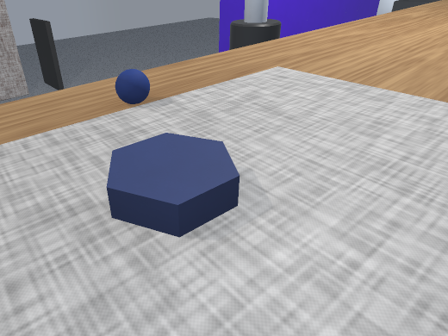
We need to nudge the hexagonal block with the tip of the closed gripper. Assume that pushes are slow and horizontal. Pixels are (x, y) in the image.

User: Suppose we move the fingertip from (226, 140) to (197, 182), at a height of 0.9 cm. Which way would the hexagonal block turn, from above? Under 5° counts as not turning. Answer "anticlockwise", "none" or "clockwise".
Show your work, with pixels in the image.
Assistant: In the image, it goes mostly down.
The center of mass is at (171, 176).
The push's line passes right of the center of mass.
Pushing down, right of the center of mass, turns it clockwise.
Answer: clockwise
